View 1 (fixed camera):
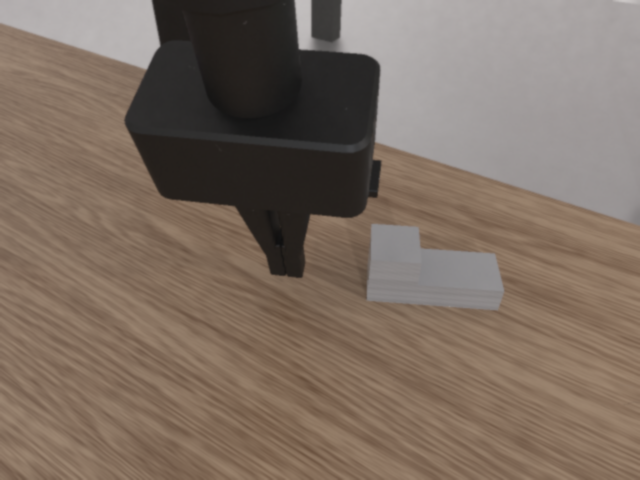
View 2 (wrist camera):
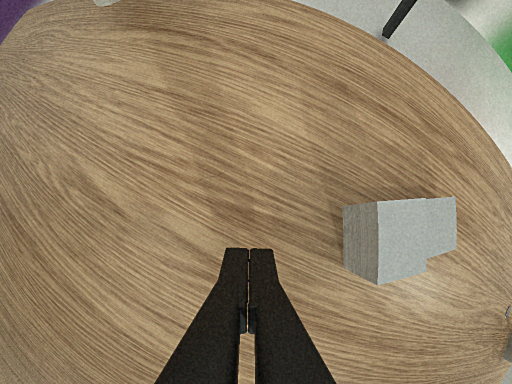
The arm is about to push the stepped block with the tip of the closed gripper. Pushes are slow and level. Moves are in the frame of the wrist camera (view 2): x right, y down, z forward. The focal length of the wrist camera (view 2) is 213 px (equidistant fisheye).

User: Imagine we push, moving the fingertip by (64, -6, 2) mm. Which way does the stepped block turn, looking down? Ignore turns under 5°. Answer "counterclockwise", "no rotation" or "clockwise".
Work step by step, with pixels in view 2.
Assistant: The push goes from (248, 260) to (369, 241).
In view 2, it goes mostly right.
The center of mass is at (405, 232).
The push's line passes through the center of mass.
Pushing right, through the center of mass, slides it with almost no turn.
Answer: no rotation
